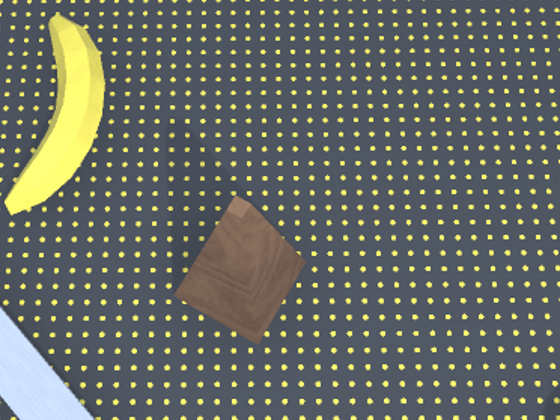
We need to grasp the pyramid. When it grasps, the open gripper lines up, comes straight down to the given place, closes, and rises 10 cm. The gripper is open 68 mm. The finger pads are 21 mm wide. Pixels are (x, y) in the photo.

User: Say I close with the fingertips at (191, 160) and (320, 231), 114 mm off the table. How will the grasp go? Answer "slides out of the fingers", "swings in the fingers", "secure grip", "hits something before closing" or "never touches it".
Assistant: secure grip
